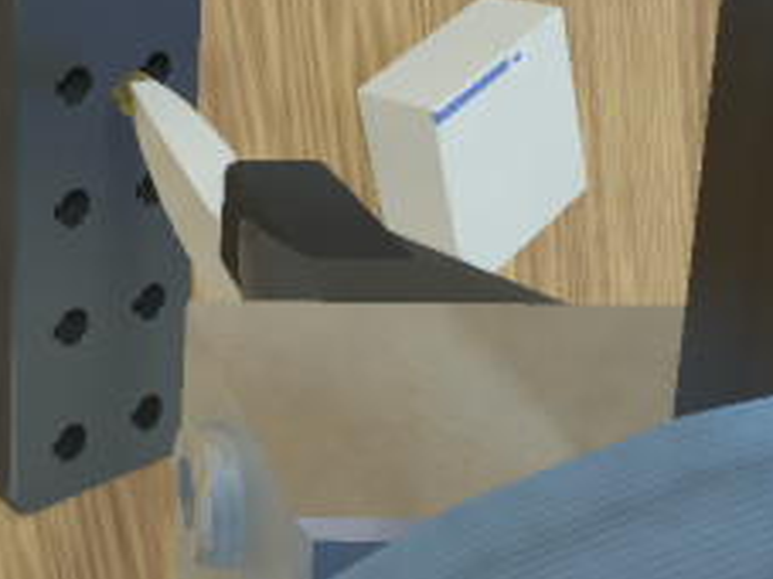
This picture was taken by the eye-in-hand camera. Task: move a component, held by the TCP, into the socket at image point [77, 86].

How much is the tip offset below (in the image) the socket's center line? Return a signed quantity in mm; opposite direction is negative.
-2.1

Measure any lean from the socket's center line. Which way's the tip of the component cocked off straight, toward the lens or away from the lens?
Away

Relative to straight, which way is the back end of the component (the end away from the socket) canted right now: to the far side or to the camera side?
Camera side

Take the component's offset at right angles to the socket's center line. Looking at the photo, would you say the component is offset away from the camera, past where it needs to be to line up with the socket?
Yes

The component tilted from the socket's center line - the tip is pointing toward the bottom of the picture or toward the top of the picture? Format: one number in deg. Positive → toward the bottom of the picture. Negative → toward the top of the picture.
-13

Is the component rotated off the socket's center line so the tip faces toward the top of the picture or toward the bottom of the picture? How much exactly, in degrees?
up, 13°
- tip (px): (136, 89)
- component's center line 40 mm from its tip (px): (212, 206)
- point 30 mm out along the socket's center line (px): (254, 146)
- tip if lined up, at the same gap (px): (106, 96)
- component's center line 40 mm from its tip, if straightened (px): (406, 176)
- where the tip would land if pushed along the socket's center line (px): (106, 80)
